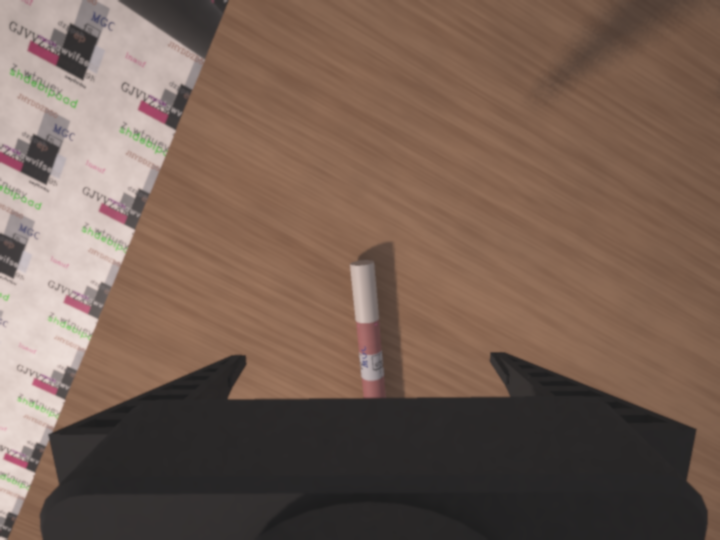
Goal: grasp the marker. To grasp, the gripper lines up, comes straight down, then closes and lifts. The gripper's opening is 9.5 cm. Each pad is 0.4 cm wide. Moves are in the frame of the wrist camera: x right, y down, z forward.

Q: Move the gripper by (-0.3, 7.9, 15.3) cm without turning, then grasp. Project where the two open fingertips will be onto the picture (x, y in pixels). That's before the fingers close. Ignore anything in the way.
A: (297, 420) and (423, 419)

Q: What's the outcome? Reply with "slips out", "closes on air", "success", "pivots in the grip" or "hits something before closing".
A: success
